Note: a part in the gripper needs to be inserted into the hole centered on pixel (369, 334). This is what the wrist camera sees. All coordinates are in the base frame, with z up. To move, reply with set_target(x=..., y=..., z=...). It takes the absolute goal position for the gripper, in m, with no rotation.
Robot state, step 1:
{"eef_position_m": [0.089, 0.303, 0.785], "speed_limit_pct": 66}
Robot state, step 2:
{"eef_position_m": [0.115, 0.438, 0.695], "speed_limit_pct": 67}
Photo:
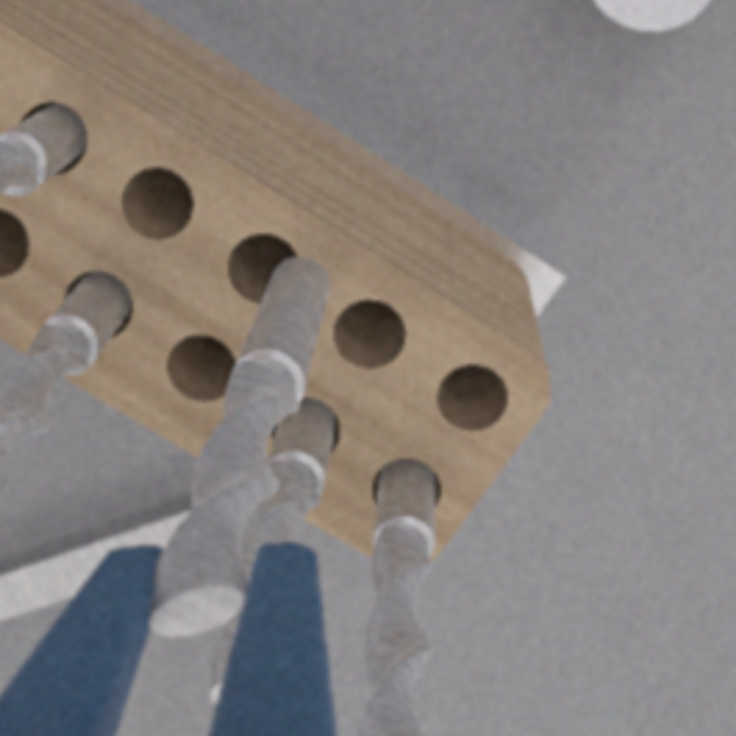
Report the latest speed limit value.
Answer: 67%
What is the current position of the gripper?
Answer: [0.115, 0.438, 0.695]
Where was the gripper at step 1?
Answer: [0.089, 0.303, 0.785]
